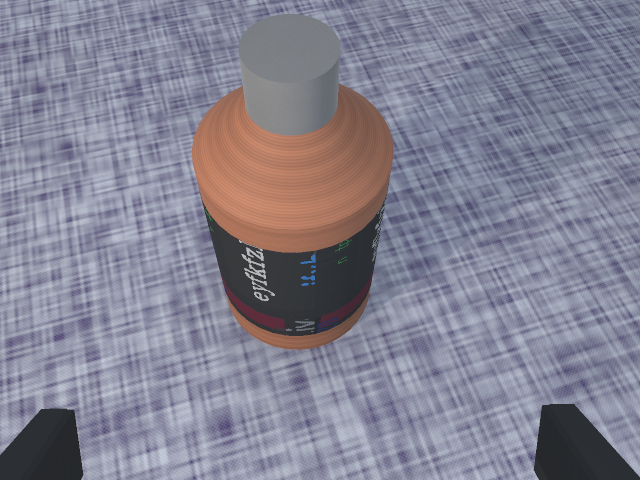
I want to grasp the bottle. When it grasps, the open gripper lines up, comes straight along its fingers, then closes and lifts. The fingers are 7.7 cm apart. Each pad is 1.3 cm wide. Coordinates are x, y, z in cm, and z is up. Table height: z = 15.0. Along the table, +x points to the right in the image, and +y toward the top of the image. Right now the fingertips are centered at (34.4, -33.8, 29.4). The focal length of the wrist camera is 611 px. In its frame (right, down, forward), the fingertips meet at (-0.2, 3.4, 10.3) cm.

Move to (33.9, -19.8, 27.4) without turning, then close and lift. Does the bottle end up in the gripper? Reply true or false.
false

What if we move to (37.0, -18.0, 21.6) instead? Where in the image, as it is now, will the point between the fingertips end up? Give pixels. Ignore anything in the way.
(377, 98)

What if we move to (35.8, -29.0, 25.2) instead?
(364, 296)

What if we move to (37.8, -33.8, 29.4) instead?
(515, 440)

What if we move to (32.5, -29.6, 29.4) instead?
(219, 230)

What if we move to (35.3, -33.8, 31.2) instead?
(373, 406)

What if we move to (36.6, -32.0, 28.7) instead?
(427, 350)

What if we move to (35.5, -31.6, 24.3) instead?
(355, 404)
